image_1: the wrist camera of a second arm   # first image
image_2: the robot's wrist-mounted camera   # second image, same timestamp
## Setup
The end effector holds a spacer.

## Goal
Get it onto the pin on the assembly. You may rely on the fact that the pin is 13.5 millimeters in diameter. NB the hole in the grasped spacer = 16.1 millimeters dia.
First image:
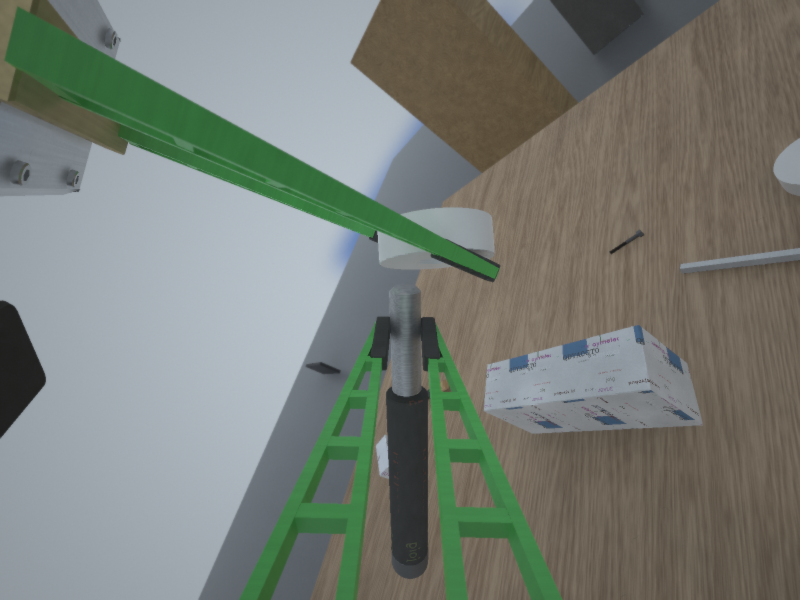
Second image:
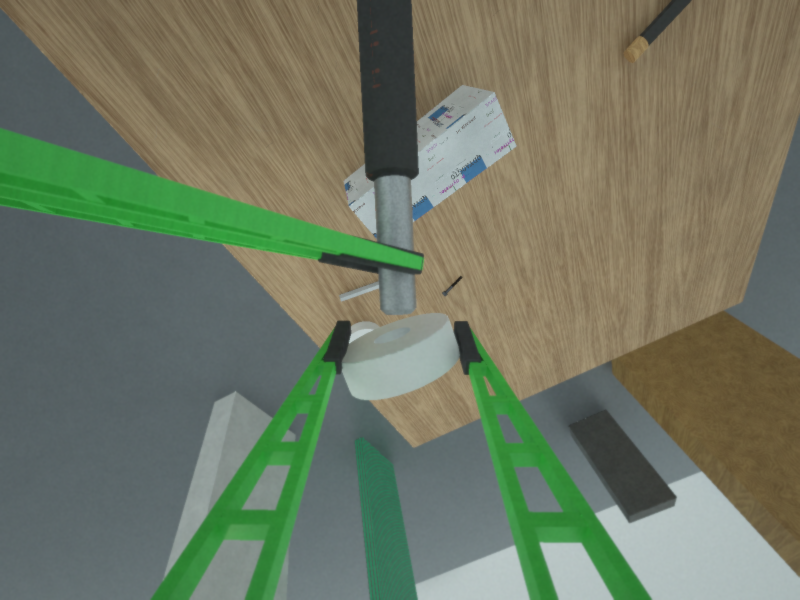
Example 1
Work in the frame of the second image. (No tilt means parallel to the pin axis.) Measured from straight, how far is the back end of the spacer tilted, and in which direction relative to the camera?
6°, away from the camera

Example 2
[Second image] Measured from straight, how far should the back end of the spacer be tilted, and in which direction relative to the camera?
6°, toward the camera

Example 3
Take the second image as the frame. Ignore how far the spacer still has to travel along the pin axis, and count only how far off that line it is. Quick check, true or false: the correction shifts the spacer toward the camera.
True

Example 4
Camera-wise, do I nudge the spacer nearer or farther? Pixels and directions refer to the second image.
nearer

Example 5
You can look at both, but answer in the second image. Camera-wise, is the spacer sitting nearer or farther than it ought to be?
farther

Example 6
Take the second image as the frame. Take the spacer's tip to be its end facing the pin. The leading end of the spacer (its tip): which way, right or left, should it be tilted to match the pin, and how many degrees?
Right, 17°

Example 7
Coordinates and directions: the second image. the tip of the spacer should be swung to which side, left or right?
right

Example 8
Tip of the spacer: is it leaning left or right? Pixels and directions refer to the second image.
Left.

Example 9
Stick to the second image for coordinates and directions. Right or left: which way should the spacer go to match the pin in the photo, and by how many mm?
Right, 2.9 mm

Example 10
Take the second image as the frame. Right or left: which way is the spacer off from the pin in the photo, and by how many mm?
Left, 2.9 mm

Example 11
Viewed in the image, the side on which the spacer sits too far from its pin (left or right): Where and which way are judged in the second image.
Left
